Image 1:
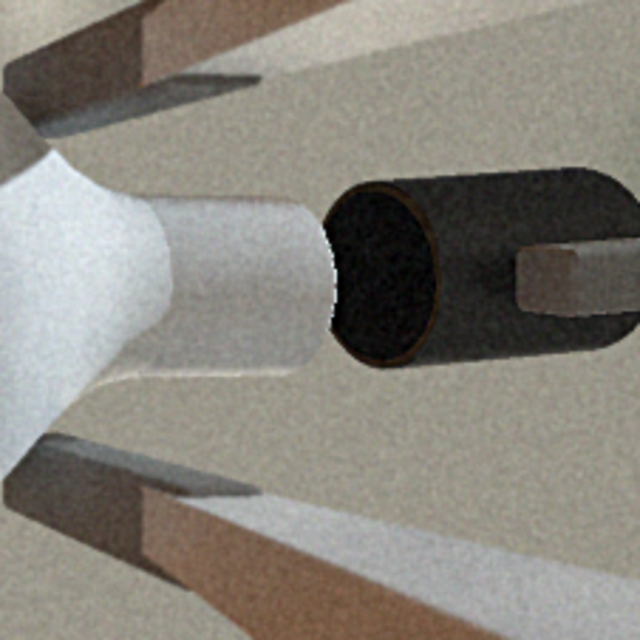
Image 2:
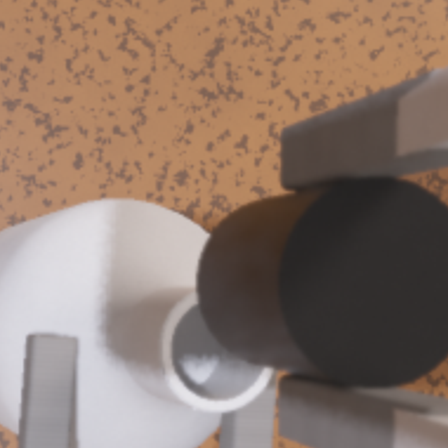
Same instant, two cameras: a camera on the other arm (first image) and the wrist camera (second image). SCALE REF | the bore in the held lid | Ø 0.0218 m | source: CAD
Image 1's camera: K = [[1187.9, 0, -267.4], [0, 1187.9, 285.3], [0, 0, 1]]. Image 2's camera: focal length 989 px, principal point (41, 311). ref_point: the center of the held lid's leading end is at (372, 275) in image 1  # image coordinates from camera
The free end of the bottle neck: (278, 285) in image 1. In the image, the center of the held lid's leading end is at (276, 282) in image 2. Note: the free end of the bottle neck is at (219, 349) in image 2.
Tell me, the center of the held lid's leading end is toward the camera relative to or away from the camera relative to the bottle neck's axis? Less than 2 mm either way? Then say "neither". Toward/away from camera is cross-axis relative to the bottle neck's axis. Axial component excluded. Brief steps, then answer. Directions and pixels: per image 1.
Image 1: leading end at (372, 275), bottle neck at (278, 285)
Image 2: leading end at (276, 282), bottle neck at (219, 349)
Let g be the gap along the axis, d the offset away from image 1's camera, and s the offset downward in image 1
s ≈ -1.2 mm
In image 1 it looks 11.0 mm out along the axis: 0.83 g - 0.57 d = 11.0
In image 2 it looks -10.5 mm across the axis (down is positive): -1.0 d - 0.06 s = -10.5
Solving: g = 20.5 mm, d = 10.6 mm
=> Away

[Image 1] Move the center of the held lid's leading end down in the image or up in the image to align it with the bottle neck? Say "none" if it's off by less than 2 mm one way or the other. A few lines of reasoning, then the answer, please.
Leading end at (372, 275), bottle neck at (278, 285)
Gap along the axis ≈ 20.6 mm
Pushed straight on, it lands at (225, 275)
Its miss has a component of 10.2 px up in the image
Scale that way ≈ 8.28 px/mm
Offset = 10.2 / 8.28 = 1.2 mm
=> none

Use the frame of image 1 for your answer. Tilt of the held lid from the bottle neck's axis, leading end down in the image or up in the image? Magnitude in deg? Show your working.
Leading end at (372, 275)
20 mm back along its center line: (511, 264)
If it were straight, that would be at (509, 276)
The difference has a component of 11.4 px up in the image
At about 7.64 px/mm, that's 11.4 / 7.64 = 1.5 mm
Its back end leans asin(1.5 / 20) = 4° that way, so its leading end points down in the image
=> Down, 4°

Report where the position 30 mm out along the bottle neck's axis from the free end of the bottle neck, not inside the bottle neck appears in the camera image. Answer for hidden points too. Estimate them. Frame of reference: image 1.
(503, 285)

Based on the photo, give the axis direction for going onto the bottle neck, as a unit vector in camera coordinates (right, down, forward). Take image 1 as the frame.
[-0.99, 0.00, -0.17]

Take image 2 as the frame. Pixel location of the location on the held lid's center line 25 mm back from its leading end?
(360, 282)

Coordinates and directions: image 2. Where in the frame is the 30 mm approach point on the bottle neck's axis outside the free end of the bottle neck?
(312, 361)

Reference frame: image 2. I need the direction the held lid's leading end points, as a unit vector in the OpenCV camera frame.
[-0.16, -0.03, 0.99]

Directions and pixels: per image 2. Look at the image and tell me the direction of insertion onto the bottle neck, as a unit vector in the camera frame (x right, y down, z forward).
[-0.24, -0.02, 0.97]

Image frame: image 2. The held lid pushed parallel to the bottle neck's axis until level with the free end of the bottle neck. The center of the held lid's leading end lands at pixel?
(217, 284)
